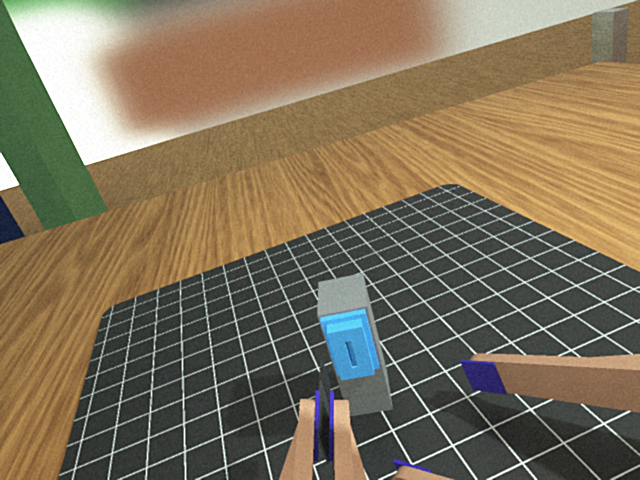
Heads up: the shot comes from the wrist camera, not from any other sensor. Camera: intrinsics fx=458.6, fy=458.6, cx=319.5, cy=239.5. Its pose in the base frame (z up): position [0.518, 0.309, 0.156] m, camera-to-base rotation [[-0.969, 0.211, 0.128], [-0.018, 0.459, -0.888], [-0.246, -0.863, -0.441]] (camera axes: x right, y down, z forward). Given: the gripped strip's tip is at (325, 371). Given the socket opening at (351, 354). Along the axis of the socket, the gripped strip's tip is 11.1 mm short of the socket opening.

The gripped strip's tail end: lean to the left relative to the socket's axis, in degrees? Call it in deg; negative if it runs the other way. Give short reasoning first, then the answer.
Tip at (325, 371)
30 mm back along its center line: (323, 443)
If it were straight, that would be at (324, 444)
The difference has a component of 1.0 px to the left
At about 3.4 px/mm, that's 1.0 / 3.4 = 0.3 mm
Its tail end leans asin(0.3 / 30) = 1° that way, so its tip points to the right
Answer: 1
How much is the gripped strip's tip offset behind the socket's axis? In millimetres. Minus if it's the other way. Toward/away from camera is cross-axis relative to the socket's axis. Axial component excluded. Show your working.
Tip at (325, 371), socket at (351, 354)
Gap along the axis ≈ 11.1 mm
Pushed straight in, it lands at (325, 350)
Its miss has a component of 4.4 px toward the viewer
Scale that way ≈ 2.07 px/mm
Offset = 4.4 / 2.07 = 2.1 mm
Answer: -2.1
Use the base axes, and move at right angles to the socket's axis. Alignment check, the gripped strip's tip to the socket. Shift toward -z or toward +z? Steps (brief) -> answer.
Move to the right ≈ 9.6 mm, along [-0.98, 0.00, -0.21]
Move away from the viewer ≈ 2.1 mm, along [0.21, 0.00, -0.98]
z: 9.6 × -0.21 + 2.1 × -0.98 = -4.1 mm
Answer: -z
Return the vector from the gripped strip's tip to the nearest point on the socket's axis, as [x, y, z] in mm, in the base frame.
[-9.0, 0.0, -4.1]
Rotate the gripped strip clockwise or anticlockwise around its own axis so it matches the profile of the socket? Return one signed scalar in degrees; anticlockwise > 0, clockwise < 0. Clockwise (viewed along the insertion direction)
0
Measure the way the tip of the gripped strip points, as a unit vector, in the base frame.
[-0.01, -1.00, -0.02]
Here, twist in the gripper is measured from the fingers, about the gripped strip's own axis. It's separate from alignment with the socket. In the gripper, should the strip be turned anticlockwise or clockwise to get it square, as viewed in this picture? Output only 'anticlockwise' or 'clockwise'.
clockwise
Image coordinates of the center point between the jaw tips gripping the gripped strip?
(324, 406)
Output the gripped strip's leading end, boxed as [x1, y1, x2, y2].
[319, 359, 330, 384]
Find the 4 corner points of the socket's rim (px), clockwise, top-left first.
(345, 342), (350, 341), (357, 366), (352, 367)
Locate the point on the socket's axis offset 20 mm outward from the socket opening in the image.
(353, 395)
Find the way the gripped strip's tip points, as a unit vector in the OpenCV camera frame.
[0.03, -0.44, 0.90]
